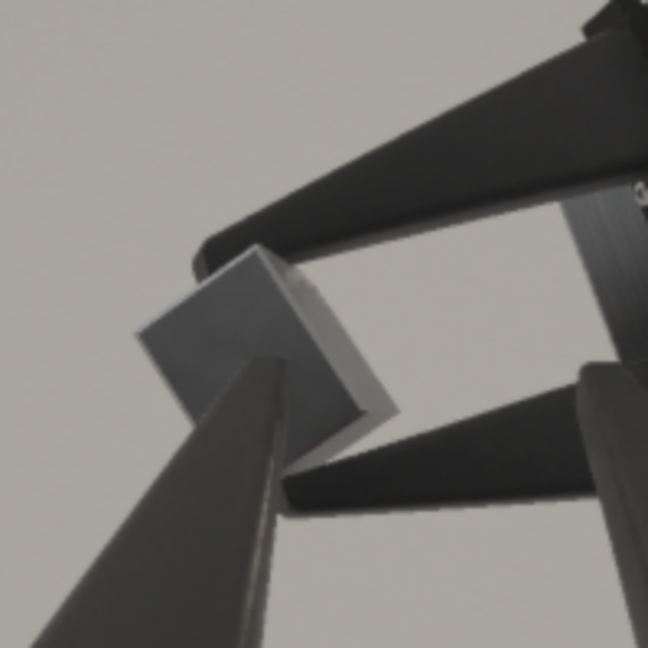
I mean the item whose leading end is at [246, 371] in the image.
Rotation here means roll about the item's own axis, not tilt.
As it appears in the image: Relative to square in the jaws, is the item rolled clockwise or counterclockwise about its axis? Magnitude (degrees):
counterclockwise, 14°
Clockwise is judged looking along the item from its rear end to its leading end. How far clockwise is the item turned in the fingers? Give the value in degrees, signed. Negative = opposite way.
14
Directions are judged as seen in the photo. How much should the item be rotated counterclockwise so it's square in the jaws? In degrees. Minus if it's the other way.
-14
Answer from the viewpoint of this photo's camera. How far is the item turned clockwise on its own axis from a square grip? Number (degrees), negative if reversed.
-14
